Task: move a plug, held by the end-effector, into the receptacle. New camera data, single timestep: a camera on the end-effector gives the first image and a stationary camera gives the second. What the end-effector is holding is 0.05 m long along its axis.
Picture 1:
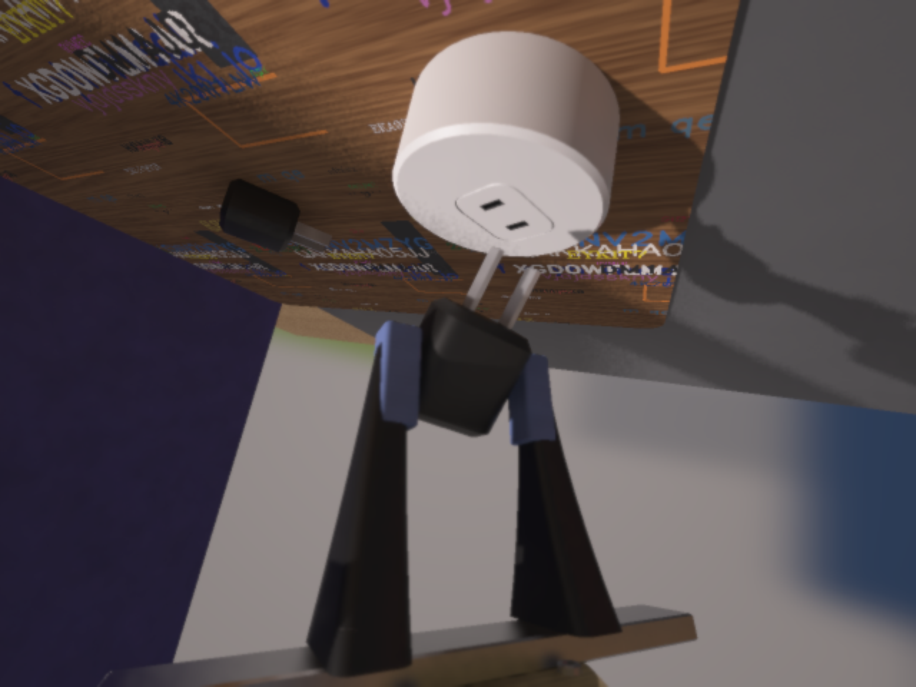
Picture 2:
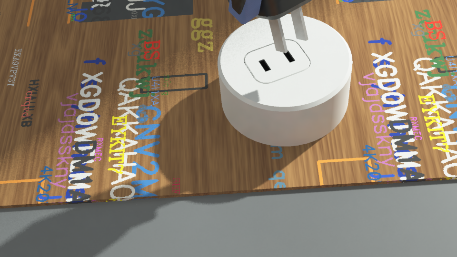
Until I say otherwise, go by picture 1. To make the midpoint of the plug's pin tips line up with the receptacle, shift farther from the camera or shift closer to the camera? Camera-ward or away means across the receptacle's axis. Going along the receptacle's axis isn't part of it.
farther
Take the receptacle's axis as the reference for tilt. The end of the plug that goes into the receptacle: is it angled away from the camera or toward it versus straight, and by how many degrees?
Toward the camera, 19°
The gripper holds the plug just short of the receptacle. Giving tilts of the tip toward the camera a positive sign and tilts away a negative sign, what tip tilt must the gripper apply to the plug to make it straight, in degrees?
-19°
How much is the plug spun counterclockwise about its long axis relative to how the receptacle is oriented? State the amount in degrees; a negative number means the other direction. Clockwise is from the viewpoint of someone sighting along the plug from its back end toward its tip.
18
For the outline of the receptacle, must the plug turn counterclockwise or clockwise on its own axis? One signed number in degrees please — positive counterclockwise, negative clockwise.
-18
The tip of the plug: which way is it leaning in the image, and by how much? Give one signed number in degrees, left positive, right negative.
-17°
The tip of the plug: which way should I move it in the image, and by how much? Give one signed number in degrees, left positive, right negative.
17°
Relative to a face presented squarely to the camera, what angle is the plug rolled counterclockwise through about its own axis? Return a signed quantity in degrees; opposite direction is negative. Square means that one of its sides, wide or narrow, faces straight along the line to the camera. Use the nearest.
-26
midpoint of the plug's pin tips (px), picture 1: (516, 258)
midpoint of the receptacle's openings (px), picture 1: (504, 215)
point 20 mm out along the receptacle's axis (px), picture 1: (493, 275)
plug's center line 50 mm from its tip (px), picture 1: (436, 414)
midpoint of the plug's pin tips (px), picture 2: (292, 45)
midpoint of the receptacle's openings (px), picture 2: (276, 60)
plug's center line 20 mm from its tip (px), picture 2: (282, 3)
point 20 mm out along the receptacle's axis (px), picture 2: (276, 29)
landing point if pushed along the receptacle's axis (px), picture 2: (292, 72)
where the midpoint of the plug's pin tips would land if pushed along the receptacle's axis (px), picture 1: (526, 202)
